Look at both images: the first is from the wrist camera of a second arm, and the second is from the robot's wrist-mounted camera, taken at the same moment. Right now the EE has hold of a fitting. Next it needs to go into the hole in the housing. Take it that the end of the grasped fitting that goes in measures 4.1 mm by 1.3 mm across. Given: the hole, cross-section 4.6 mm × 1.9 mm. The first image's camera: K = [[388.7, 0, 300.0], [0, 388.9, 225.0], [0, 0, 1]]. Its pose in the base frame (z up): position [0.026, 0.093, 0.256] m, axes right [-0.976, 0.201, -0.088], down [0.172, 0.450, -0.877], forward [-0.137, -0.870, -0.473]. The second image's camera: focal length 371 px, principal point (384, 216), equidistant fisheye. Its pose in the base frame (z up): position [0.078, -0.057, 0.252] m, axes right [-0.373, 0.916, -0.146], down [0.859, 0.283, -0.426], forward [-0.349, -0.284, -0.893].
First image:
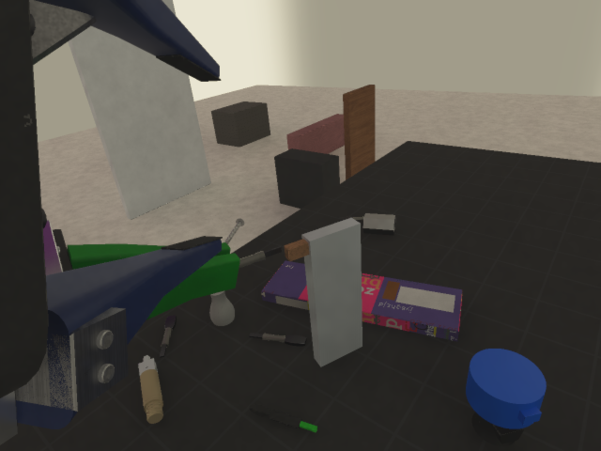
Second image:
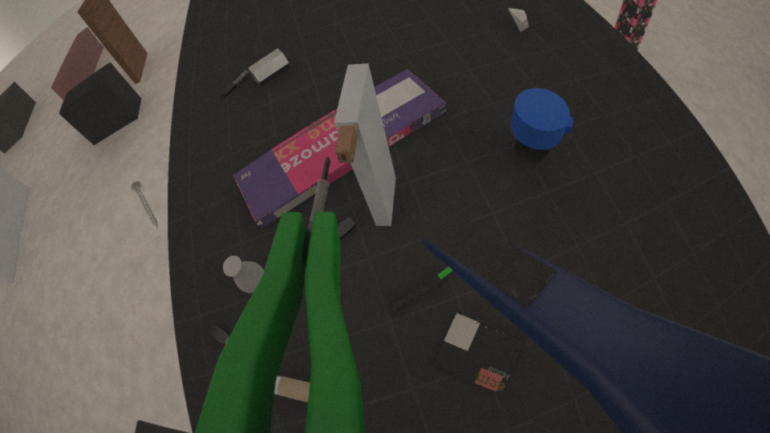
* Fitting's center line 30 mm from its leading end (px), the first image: (240, 263)

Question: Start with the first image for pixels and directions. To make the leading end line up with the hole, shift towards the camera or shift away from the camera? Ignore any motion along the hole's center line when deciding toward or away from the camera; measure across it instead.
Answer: Towards

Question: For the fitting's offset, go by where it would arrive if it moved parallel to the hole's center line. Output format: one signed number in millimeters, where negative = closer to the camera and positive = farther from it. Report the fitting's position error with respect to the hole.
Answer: 6
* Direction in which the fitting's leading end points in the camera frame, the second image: [0.10, -0.90, 0.42]
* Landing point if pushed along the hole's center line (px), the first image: (281, 248)

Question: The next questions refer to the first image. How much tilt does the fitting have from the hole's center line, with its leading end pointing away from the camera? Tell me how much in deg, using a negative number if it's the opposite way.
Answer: 0
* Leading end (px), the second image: (328, 158)
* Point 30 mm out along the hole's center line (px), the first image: (245, 268)

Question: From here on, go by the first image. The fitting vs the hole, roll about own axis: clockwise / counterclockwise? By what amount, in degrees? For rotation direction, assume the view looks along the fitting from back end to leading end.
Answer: Can't tell exactly from this view: probably between 17° clockwise and 20° counterclockwise. I'd look again from closer, or from another side.
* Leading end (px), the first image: (281, 249)
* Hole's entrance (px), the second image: (344, 157)
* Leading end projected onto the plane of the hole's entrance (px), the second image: (328, 157)
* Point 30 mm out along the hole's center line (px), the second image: (333, 215)

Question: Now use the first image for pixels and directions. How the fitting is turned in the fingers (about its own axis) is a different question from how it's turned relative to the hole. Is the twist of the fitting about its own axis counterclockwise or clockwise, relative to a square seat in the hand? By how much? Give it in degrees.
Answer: Unclear from this view: somewhere between 23° clockwise and 14° counterclockwise. I'd look again from closer, or from another side.
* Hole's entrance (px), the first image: (286, 253)

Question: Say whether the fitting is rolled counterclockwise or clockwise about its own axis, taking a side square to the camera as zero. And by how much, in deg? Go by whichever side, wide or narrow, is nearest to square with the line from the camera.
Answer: Unclear from this view: probably between 86° clockwise and 7° clockwise. I'd look again from closer, or from another side.
